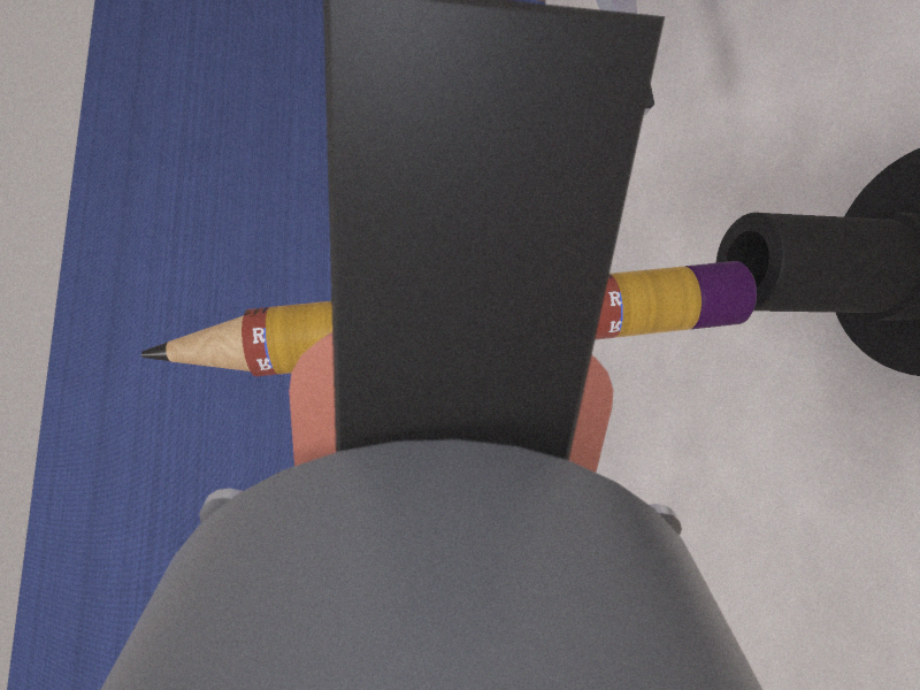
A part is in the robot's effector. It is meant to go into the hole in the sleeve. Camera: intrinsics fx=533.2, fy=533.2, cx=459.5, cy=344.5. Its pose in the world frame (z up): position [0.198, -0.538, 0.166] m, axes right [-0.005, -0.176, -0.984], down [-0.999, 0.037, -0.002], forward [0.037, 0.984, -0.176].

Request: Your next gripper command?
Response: Tilt the part's back end 7 degrees toward the top of the picture and 5 degrees nearer to the camera, pivoting on its leading end. Move the part 8 mm toward the top of the picture and 8 mm further from the camera. Then push it straight in.
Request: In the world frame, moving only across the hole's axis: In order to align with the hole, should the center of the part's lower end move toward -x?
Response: no
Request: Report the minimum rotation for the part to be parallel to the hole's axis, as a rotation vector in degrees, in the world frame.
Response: [6, 6, 0]
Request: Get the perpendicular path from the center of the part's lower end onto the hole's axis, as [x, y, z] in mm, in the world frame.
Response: [9.3, 6.8, 0.0]
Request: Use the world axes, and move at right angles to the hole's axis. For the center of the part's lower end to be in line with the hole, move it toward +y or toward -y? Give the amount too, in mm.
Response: +y, 7 mm
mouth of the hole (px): (746,262)
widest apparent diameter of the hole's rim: 63 px
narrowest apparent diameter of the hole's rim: 42 px
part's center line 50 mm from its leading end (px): (548,312)
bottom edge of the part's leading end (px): (739,319)
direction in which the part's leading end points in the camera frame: [0.99, -0.11, 0.08]
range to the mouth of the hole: 16.6 cm
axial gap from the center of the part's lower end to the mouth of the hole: 8 mm
